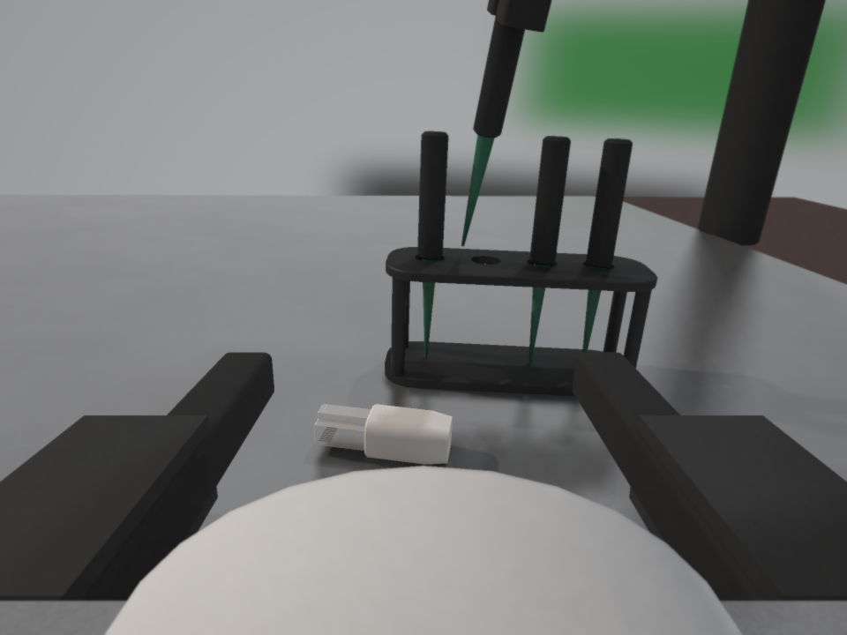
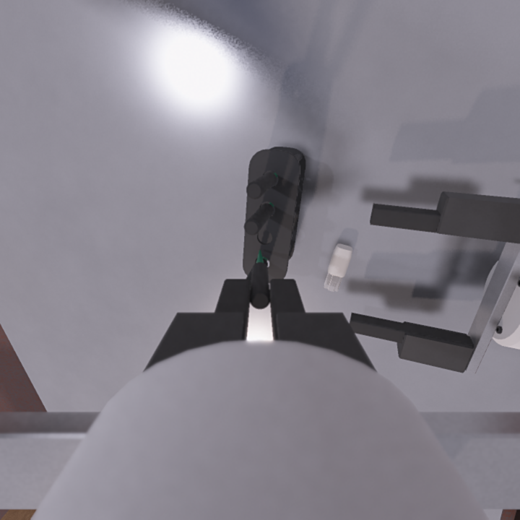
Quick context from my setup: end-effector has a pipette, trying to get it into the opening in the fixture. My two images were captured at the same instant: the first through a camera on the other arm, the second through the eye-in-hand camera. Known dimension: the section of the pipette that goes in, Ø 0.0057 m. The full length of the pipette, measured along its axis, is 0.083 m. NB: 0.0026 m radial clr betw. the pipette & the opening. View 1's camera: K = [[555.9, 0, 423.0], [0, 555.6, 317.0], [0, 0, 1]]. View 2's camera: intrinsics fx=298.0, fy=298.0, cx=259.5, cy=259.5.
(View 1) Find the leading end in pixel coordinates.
(462, 245)
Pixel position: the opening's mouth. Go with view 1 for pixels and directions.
(485, 260)
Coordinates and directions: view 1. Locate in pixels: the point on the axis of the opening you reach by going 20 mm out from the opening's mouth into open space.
(490, 204)
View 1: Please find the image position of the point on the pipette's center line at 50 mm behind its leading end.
(493, 102)
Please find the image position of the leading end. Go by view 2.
(260, 250)
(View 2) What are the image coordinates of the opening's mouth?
(264, 237)
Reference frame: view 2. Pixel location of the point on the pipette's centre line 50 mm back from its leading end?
(260, 274)
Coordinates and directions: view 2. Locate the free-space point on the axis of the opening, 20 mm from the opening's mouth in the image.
(258, 247)
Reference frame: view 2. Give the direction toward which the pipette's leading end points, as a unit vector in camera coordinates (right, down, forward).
[0.00, -0.29, 0.96]
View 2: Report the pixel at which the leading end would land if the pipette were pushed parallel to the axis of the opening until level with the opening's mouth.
(261, 248)
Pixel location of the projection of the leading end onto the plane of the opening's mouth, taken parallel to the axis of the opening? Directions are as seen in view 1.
(461, 257)
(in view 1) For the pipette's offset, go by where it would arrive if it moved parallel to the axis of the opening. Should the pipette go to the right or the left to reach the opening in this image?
The right
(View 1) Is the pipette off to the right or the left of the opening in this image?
The left
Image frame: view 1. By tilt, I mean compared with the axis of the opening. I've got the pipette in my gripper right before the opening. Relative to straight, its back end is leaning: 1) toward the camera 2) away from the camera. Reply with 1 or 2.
1
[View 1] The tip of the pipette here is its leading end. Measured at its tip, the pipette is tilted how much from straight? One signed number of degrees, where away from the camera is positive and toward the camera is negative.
+12°
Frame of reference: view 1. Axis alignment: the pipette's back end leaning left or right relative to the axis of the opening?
right
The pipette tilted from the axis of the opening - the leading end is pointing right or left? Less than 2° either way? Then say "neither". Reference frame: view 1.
left
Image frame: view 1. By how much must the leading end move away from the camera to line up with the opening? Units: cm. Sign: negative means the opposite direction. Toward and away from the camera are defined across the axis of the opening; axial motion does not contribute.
-0.11
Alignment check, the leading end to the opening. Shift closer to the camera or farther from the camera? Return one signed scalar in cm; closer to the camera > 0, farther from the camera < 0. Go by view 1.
0.11
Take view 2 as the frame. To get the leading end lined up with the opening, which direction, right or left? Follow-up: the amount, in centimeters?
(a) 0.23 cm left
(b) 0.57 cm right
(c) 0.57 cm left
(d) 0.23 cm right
d
